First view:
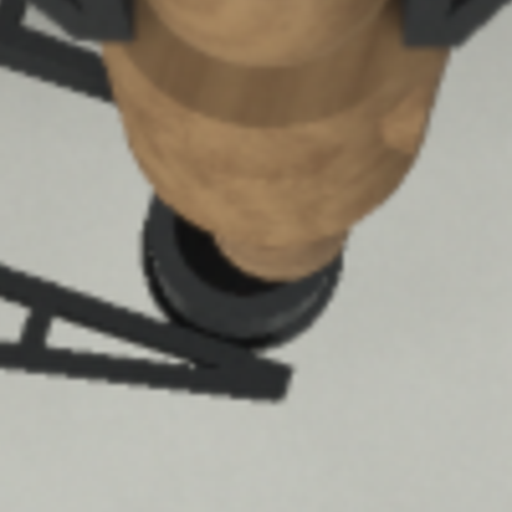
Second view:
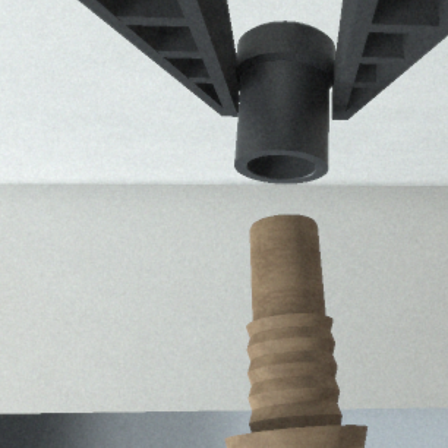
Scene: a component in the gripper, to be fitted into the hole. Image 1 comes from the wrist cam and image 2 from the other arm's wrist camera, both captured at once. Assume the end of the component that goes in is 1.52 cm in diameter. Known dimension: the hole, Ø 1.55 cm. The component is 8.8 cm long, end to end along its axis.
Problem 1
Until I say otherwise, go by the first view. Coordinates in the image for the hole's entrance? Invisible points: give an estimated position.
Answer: (245, 223)
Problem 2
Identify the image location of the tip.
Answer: (281, 209)
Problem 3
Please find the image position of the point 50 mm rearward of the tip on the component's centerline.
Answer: (274, 59)
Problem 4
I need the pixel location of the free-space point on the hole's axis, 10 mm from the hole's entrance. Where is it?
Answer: (246, 210)
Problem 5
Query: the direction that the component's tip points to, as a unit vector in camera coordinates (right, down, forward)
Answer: [0.00, 0.34, 0.94]
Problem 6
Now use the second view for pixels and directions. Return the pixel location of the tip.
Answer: (283, 226)
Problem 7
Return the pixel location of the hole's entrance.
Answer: (281, 168)
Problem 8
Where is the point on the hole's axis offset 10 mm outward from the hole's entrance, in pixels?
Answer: (279, 211)
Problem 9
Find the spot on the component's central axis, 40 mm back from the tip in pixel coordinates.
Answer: (296, 428)
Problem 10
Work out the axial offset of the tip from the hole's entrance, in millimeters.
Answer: 12.4 mm
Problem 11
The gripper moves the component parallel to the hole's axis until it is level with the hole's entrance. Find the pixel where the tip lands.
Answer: (285, 173)
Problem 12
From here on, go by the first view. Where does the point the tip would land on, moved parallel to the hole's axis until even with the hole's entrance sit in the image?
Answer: (278, 224)
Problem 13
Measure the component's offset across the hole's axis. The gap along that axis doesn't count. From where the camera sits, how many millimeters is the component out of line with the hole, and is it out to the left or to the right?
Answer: 3.6 mm, to the right
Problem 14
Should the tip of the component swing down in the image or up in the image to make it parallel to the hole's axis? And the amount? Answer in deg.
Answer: Up, 7 degrees
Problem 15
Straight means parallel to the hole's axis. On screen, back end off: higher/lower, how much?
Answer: Higher, 7°
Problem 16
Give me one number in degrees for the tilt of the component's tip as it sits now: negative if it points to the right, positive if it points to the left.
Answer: -2°
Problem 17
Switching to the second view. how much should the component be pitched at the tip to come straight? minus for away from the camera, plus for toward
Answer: +5°
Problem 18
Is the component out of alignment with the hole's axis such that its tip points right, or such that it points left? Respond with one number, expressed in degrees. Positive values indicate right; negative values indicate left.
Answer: -6
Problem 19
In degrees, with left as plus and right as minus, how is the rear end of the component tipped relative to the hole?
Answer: -6°
